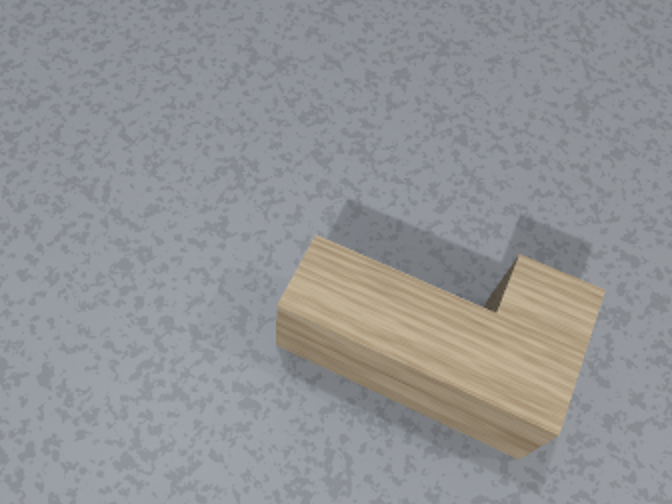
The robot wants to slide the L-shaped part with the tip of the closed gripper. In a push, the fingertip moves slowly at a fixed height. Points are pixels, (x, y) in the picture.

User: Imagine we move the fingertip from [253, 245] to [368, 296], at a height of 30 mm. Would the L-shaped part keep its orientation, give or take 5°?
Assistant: Yes
